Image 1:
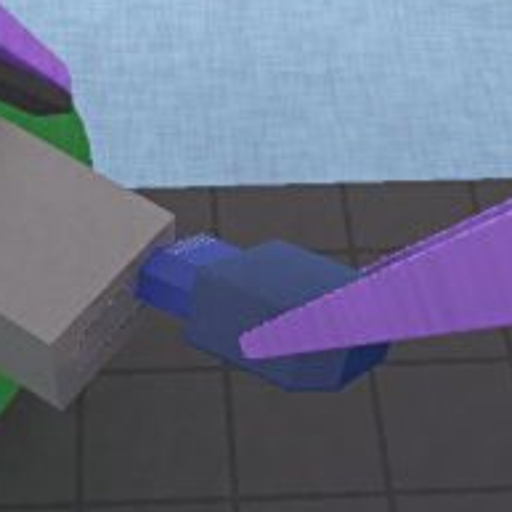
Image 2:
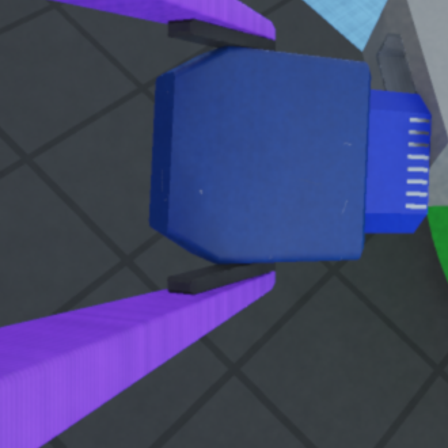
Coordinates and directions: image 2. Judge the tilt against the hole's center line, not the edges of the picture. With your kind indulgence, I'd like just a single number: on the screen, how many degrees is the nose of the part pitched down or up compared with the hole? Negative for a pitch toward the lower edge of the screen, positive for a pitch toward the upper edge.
-3°
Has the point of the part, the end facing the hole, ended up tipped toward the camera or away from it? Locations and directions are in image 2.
Away from it
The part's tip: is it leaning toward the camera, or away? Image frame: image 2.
away
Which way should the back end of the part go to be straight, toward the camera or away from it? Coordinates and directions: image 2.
Away from the camera, by 8°.
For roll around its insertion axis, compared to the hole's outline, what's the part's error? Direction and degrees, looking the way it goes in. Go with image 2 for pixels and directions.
Clockwise 32°
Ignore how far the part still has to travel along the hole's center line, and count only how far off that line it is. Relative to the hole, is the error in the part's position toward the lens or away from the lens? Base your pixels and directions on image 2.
Toward the lens
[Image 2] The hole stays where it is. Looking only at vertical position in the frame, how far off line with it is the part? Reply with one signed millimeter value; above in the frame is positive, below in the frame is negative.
-11.4 mm
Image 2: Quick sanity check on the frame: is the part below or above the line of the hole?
Below
